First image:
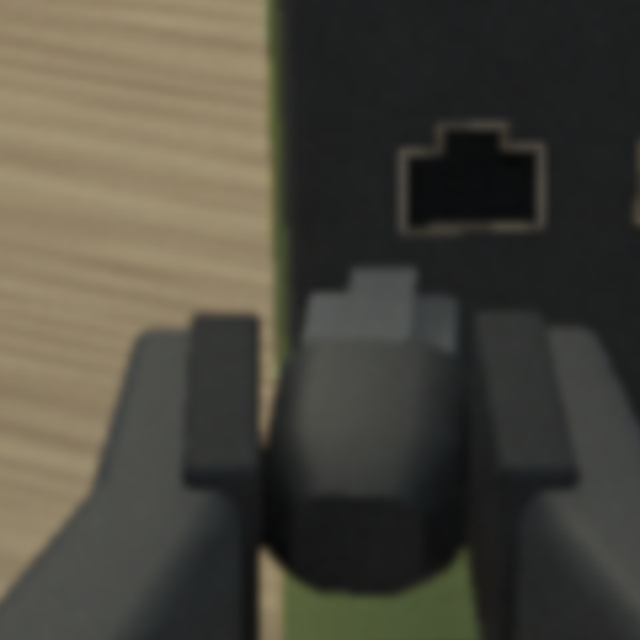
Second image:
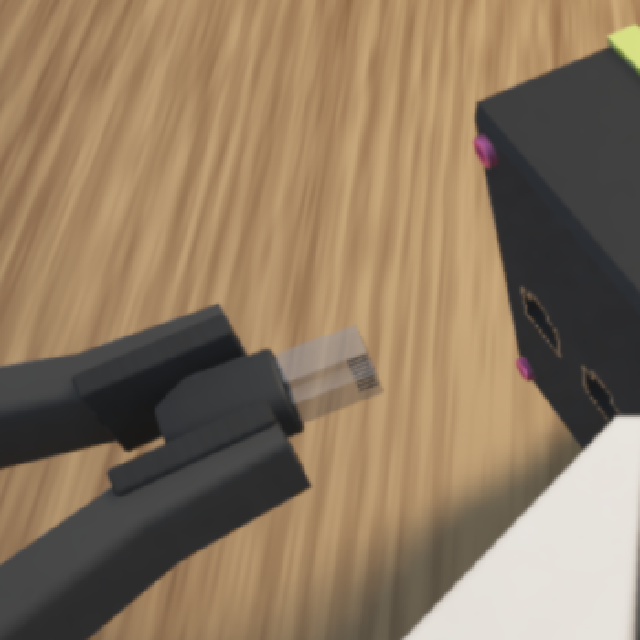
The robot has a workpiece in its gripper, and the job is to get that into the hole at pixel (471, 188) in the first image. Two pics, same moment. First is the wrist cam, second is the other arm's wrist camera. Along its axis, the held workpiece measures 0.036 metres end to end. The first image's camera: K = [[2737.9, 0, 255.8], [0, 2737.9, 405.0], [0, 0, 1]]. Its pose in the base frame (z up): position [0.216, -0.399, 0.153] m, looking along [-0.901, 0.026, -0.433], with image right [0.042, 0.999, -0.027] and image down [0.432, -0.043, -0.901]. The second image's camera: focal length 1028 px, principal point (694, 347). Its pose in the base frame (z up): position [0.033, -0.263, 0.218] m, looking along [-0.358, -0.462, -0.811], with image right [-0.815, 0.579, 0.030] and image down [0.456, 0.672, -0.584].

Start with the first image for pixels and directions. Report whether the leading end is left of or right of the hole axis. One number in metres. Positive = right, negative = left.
-0.010
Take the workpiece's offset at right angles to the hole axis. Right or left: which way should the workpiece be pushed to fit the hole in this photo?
It should be pushed to the right.
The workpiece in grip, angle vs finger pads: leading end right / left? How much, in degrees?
5.3° right
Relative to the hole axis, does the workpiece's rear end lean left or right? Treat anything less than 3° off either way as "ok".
left
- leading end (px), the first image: (383, 331)
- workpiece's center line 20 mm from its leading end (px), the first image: (369, 443)
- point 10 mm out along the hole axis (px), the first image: (484, 230)
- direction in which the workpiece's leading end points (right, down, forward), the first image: [0.09, -0.44, 0.89]
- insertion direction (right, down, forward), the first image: [-0.04, -0.43, 0.90]
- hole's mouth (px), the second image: (541, 322)
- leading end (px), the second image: (370, 358)
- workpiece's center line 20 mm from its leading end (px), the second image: (259, 400)
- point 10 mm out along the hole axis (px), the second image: (493, 346)
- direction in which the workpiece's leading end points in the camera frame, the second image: [0.89, -0.36, 0.29]
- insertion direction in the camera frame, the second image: [0.81, -0.46, 0.36]
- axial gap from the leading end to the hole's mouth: 0.030 m
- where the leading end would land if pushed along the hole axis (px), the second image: (513, 287)
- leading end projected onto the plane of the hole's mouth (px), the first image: (355, 197)
